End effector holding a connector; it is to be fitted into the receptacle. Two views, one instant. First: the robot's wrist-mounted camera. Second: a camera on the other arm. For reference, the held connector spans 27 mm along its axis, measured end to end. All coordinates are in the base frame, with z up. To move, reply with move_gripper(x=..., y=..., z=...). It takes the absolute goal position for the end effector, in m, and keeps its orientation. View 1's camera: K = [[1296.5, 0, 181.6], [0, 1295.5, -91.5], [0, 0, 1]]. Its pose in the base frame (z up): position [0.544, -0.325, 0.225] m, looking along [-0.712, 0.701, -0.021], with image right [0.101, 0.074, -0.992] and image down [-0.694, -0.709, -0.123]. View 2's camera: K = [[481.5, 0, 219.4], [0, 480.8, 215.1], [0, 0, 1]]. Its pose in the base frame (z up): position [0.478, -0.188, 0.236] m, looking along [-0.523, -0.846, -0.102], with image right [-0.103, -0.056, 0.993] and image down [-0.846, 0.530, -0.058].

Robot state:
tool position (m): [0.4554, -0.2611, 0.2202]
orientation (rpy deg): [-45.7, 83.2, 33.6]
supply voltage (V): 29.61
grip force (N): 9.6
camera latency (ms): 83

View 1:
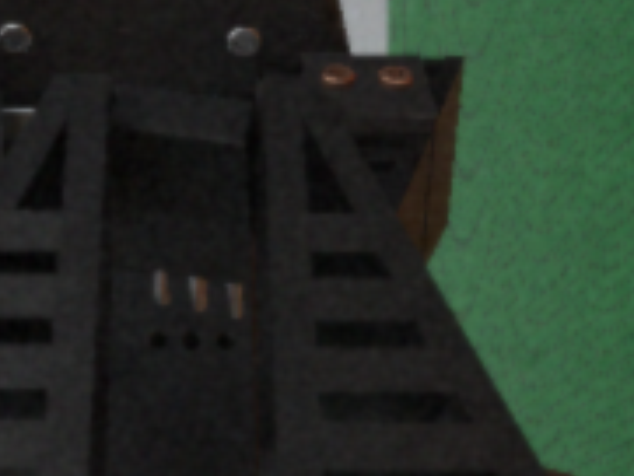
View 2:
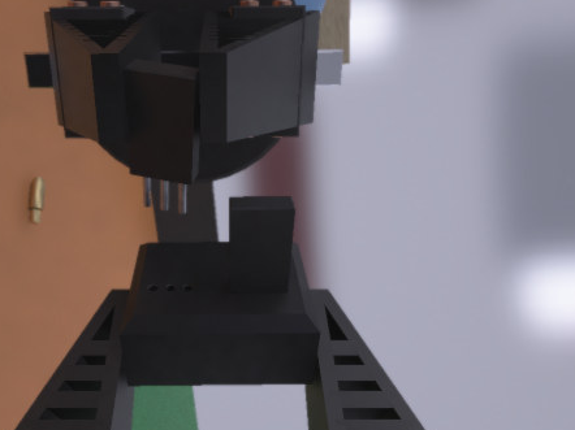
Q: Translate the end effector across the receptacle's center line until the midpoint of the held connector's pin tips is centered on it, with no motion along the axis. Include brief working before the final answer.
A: Now at [0.4554, -0.2611, 0.2202]
Move by [-0.0001, 0.0044, 0.0008]
x: 0.4554 - 0.0001 = 0.4553
y: -0.2611 + 0.0044 = -0.2567
z: 0.2202 + 0.0008 = 0.2210
=> move_gripper(x=0.4553, y=-0.2567, z=0.2210)
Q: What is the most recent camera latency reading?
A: 83 ms
